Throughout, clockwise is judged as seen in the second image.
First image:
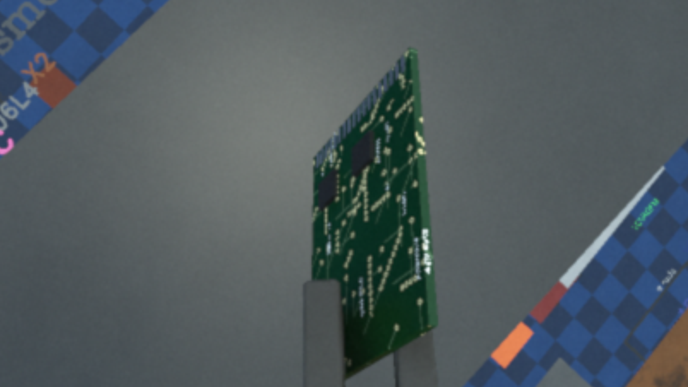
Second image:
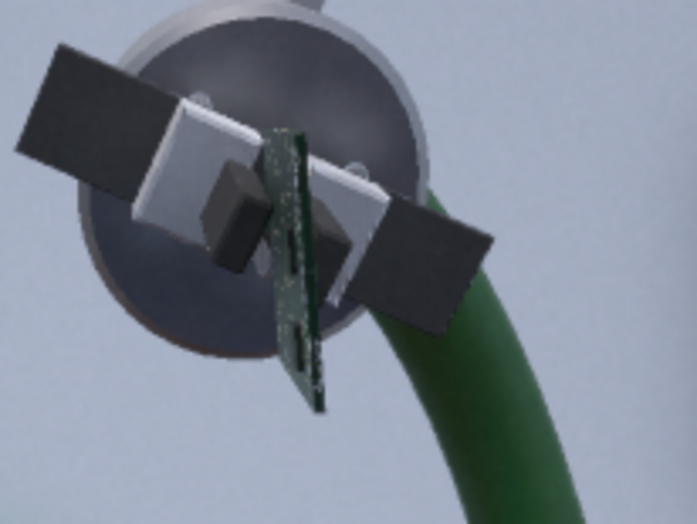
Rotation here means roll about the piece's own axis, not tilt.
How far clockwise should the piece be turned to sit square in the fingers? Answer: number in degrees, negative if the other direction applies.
31

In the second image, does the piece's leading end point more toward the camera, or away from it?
toward

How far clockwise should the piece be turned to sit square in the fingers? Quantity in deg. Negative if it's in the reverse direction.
31
